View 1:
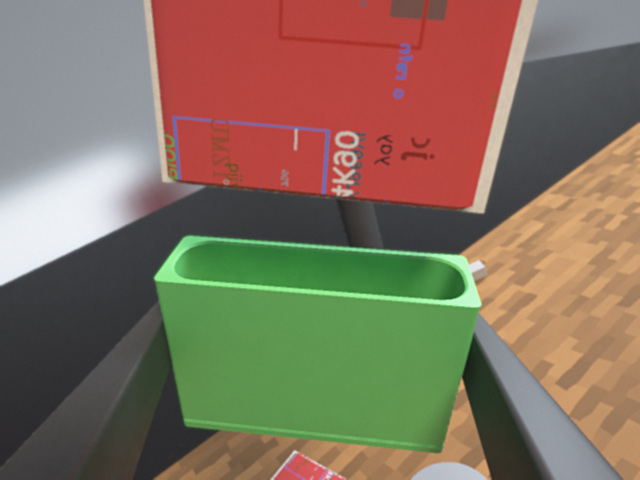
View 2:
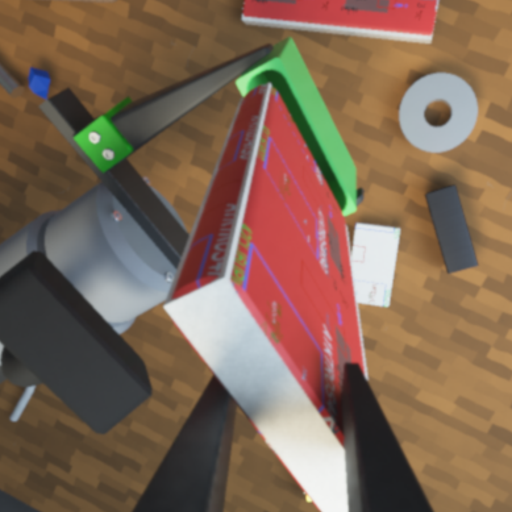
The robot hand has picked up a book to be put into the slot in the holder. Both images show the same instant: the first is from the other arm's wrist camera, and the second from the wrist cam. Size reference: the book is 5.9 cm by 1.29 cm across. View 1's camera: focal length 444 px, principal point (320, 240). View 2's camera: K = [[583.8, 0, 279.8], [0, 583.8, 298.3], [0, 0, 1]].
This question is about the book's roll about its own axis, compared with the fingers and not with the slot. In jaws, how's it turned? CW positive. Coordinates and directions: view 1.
-30°
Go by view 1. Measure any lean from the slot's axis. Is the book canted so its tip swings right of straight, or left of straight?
Left
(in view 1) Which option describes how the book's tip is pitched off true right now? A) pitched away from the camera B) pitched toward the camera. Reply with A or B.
B
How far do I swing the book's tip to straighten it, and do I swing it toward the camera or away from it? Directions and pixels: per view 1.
3°, away from the camera
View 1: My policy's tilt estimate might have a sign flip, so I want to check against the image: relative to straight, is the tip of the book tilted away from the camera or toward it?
The tip is tilted toward the camera.
